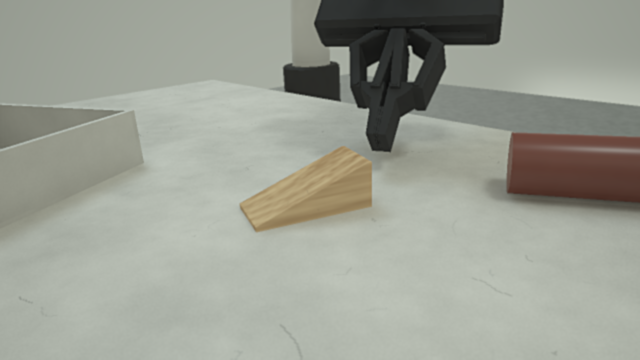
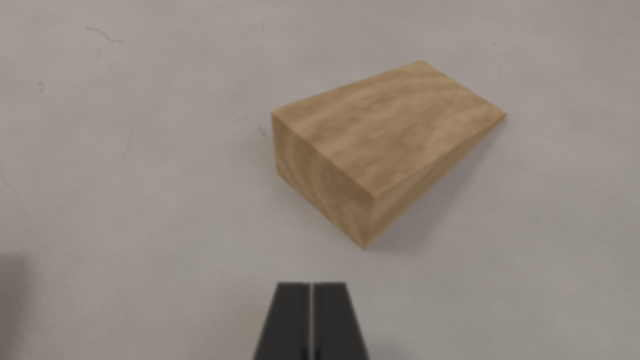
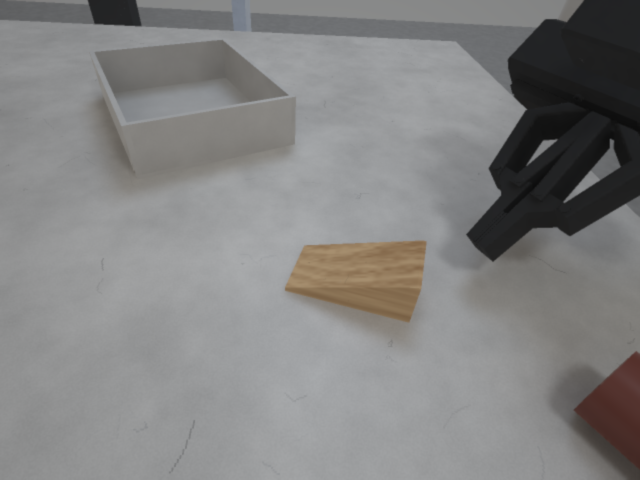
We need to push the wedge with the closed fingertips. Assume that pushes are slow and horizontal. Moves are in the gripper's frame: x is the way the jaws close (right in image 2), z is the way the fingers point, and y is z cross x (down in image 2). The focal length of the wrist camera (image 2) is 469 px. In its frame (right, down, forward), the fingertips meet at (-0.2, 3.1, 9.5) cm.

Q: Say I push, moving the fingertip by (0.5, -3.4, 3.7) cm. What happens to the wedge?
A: It slides, and turns clockwise by about 10° (seen from above).

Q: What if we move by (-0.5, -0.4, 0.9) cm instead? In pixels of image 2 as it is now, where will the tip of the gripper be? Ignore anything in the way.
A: (288, 296)

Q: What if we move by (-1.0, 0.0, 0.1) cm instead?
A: (262, 332)

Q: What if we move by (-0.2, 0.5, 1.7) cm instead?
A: (301, 316)

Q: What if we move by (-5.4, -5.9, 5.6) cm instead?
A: (126, 45)

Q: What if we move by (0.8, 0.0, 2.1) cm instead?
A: (345, 288)
